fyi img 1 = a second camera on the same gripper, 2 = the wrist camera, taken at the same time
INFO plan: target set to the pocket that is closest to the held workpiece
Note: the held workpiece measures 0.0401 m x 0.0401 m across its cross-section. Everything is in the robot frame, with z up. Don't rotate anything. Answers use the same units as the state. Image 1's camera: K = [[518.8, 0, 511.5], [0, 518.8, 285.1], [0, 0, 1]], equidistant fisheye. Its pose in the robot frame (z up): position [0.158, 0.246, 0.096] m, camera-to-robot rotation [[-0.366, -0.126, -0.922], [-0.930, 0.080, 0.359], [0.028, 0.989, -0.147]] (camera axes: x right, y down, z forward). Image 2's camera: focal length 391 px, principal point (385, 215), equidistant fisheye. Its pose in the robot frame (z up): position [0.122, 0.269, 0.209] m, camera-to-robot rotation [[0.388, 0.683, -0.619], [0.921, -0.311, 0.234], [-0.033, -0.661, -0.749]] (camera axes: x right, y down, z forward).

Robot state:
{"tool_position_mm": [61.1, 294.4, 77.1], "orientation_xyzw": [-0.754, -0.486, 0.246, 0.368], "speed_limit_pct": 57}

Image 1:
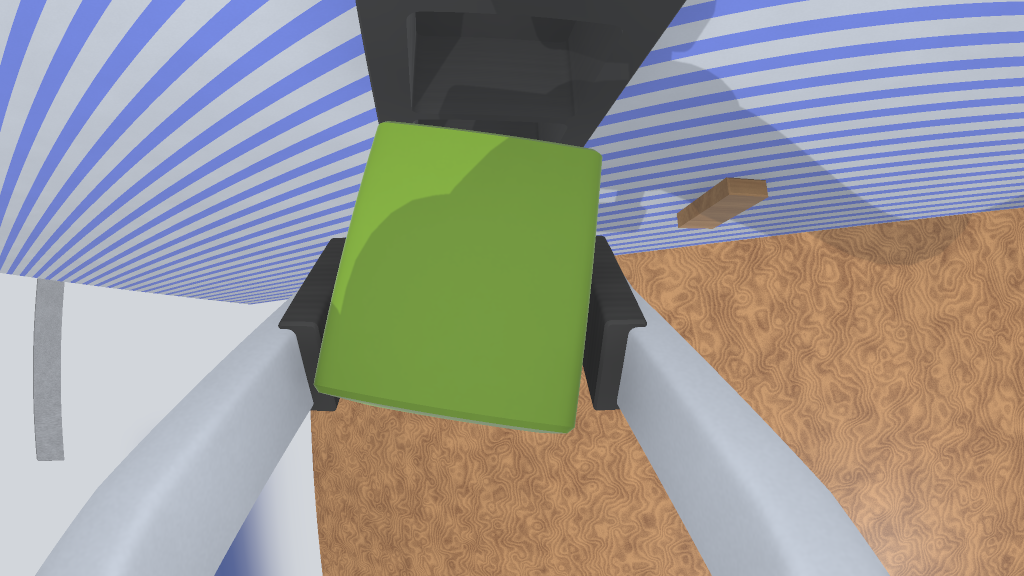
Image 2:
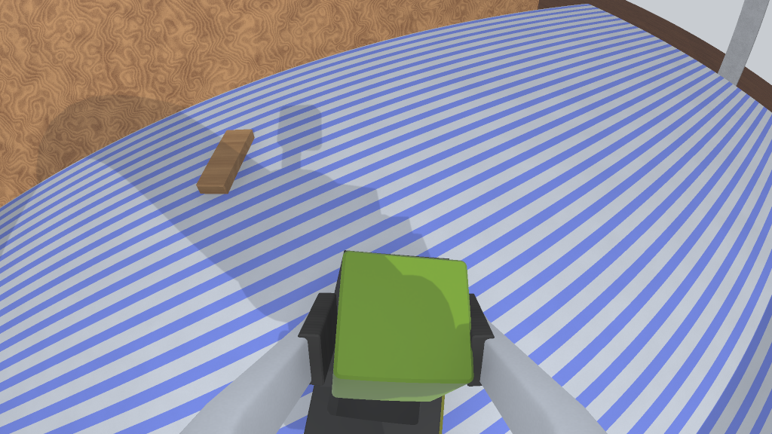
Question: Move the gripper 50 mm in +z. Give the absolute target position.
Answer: [61.1, 294.4, 127.1]
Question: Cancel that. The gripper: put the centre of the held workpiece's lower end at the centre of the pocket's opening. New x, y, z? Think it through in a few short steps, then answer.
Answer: Now at [61.1, 294.4, 77.1]
Move by [1.6, -4.8, -24.6]
x: 61.1 + 1.6 = 62.7
y: 294.4 - 4.8 = 289.6
z: 77.1 - 24.6 = 52.5
So: [62.7, 289.6, 52.5]
